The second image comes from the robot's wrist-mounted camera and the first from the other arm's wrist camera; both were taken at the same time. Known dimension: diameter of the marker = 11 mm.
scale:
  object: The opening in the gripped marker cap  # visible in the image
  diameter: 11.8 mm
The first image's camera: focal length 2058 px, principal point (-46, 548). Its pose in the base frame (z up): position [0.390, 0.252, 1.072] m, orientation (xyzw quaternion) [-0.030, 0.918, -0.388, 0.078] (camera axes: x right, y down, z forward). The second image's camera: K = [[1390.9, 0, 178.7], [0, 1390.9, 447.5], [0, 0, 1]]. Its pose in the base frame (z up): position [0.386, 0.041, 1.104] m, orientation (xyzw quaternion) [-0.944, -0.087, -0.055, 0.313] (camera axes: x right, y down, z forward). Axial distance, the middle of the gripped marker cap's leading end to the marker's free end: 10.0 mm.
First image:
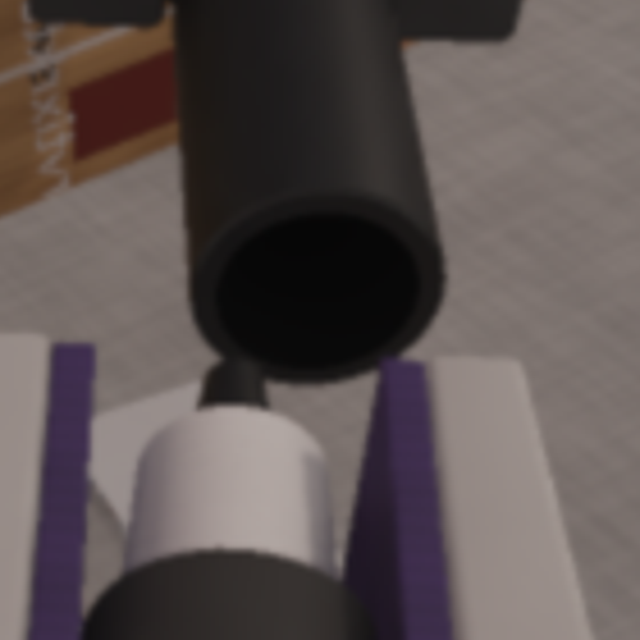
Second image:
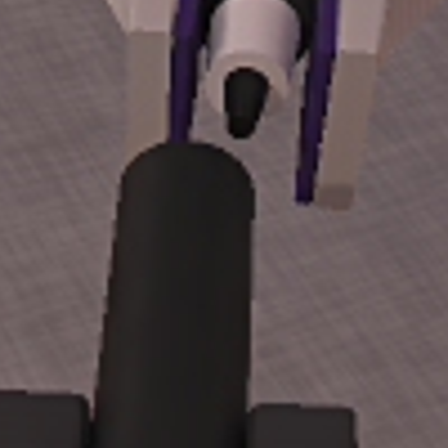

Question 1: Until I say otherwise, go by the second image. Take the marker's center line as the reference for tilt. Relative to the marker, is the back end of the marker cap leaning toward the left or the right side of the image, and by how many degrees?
Toward the right side, 4 degrees

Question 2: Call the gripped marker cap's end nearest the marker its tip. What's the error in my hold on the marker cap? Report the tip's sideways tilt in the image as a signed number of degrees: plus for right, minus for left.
-4°

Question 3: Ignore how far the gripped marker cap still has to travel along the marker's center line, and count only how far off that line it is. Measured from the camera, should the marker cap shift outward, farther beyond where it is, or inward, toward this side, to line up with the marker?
Inward

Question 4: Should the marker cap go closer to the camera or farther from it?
Closer

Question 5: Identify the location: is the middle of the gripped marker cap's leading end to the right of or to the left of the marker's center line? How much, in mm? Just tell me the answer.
5 mm left

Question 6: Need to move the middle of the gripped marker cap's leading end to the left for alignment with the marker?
no
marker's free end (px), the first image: (233, 381)
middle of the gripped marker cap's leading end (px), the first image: (317, 294)
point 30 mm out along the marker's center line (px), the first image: (240, 72)
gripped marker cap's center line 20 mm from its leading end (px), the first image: (291, 98)
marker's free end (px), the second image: (240, 127)
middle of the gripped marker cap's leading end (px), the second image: (187, 192)
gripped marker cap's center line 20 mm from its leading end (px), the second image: (177, 323)
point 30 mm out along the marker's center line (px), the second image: (212, 315)
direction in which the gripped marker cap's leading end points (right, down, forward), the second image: [0.05, -0.78, 0.62]
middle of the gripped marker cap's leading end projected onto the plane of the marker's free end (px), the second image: (197, 134)
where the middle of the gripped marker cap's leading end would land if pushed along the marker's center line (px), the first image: (319, 410)

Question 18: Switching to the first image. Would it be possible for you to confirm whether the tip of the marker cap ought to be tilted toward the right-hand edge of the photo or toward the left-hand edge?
It ought to be tilted toward the left-hand edge.

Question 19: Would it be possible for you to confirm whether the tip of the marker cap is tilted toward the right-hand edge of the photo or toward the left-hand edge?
It is tilted toward the right-hand edge.
